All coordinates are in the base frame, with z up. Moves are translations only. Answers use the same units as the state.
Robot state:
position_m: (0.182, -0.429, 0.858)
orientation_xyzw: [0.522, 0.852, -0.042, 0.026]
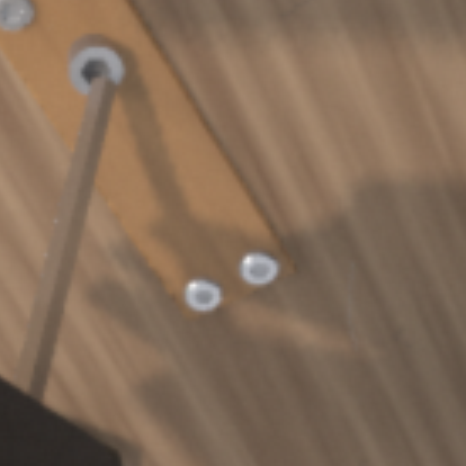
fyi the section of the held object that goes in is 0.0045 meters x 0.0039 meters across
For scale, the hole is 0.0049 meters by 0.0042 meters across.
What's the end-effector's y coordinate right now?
-0.429

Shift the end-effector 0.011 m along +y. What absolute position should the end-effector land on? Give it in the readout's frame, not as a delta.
(0.182, -0.418, 0.858)
